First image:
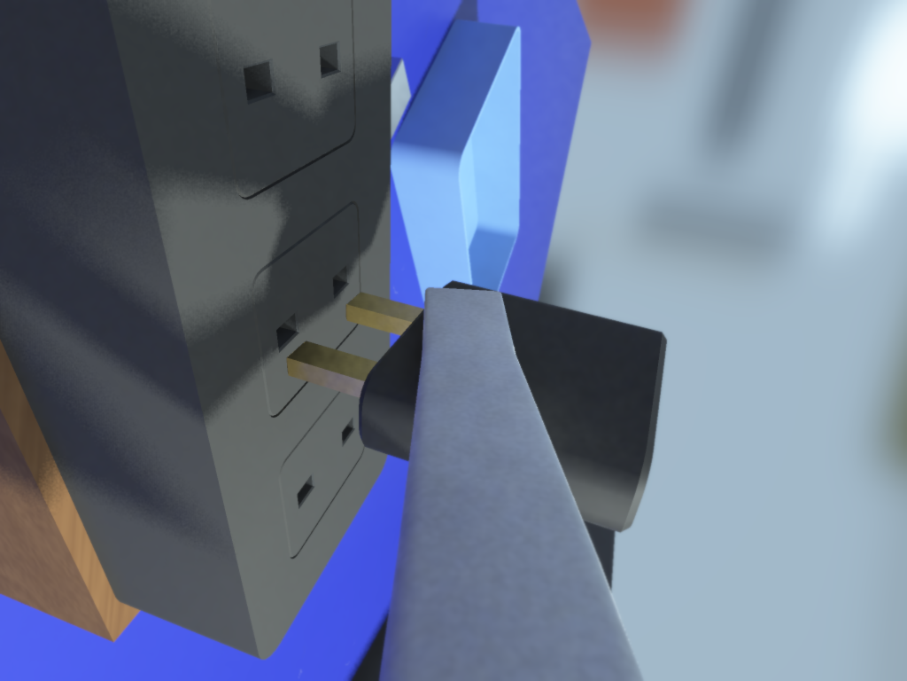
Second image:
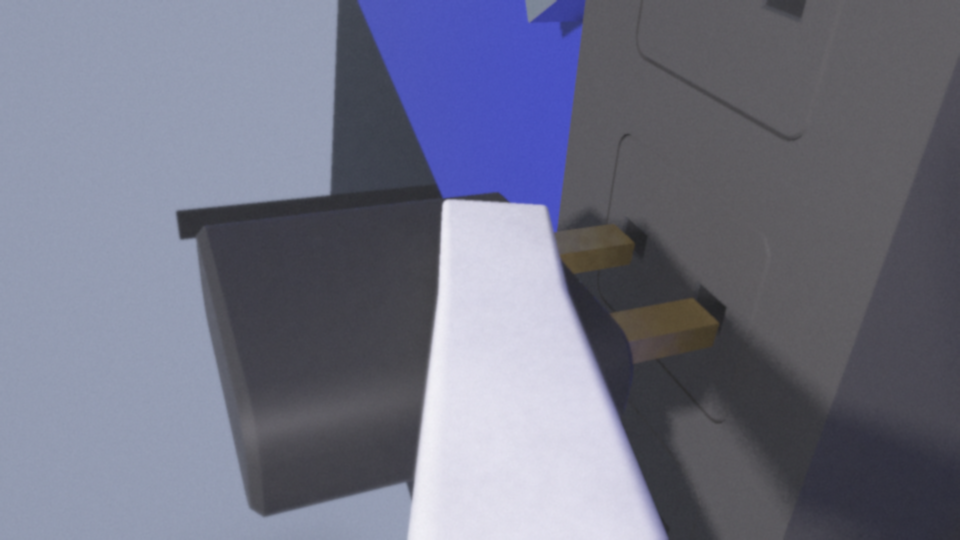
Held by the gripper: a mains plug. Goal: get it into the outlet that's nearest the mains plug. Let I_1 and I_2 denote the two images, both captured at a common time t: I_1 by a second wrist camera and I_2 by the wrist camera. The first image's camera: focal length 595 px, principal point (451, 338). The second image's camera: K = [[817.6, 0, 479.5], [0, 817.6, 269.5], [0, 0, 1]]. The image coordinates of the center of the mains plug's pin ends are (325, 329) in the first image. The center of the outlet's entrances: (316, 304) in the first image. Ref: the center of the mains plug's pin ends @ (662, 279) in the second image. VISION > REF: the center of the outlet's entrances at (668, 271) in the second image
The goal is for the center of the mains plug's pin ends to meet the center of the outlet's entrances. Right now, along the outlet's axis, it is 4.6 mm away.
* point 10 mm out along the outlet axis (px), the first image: (360, 314)
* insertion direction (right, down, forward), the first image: [-0.95, -0.23, 0.23]
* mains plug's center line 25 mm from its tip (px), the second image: (512, 305)
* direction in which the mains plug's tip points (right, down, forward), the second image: [0.92, -0.14, 0.36]
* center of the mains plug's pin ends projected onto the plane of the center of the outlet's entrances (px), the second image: (687, 275)
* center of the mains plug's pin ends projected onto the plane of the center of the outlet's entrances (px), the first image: (305, 324)
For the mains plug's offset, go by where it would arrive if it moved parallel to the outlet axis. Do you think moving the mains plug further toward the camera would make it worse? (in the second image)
Yes
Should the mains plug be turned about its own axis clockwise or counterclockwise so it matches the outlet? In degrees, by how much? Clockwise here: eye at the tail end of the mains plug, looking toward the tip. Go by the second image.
2 degrees counterclockwise
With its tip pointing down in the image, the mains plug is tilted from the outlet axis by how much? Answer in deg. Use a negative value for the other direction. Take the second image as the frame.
-1
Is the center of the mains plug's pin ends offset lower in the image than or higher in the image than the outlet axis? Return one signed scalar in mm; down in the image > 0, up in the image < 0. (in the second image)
1.2
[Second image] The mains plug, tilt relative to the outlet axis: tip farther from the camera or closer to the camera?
farther
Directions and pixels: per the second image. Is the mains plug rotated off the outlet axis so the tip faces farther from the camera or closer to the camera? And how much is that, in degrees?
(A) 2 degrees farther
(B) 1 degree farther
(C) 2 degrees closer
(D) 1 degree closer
A
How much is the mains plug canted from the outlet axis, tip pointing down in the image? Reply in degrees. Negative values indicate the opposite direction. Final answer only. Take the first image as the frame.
-2
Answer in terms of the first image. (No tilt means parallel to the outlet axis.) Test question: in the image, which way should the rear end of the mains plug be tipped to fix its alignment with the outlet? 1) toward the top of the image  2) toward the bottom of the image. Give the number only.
1
